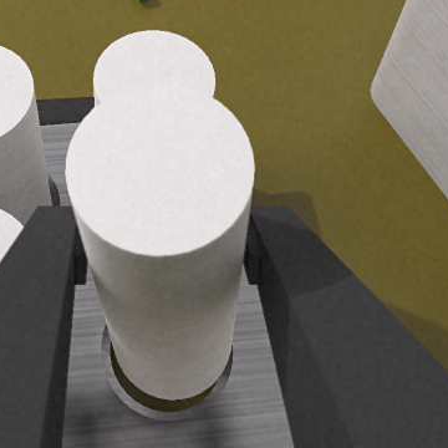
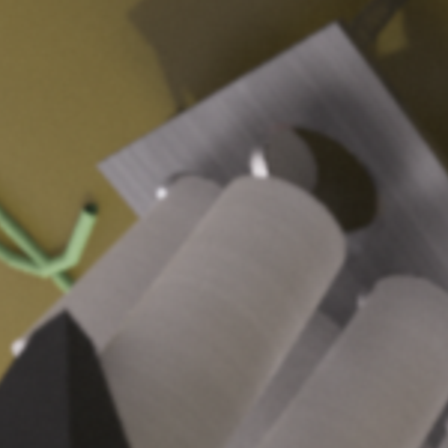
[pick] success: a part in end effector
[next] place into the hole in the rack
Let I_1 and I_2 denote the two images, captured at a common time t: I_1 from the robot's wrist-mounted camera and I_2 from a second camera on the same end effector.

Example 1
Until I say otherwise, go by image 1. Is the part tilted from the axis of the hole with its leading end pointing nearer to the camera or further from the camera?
Further
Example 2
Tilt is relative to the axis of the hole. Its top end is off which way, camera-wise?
Toward the camera.
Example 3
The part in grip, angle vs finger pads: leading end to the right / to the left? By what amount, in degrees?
Right, 4°
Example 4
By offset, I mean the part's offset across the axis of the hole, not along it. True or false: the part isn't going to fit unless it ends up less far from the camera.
False
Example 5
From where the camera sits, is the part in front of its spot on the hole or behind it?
in front
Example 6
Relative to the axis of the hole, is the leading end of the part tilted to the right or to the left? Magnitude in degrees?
Right, 4°
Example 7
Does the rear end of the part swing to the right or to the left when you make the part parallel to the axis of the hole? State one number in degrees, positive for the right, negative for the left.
4
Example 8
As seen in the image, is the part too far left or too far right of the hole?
Too far right
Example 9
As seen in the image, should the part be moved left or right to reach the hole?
Left
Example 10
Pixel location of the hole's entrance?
(166, 348)
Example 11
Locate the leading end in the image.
(171, 334)
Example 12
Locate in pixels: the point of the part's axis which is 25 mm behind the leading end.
(168, 294)
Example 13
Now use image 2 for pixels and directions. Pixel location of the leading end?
(283, 228)
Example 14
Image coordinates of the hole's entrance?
(316, 186)
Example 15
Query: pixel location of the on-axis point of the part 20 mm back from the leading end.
(226, 310)
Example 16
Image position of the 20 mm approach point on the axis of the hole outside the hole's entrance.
(258, 256)
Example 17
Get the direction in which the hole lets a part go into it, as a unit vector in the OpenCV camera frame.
[0.65, -0.60, 0.47]
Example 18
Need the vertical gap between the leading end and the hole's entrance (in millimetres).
13 mm
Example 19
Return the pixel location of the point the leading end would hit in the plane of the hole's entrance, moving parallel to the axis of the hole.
(320, 183)
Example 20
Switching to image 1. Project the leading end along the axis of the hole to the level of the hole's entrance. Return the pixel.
(169, 354)
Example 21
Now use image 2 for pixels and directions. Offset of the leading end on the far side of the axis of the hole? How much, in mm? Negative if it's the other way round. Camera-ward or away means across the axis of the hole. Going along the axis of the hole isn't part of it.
-1
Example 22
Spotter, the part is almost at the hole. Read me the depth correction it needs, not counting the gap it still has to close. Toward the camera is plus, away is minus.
-1 mm
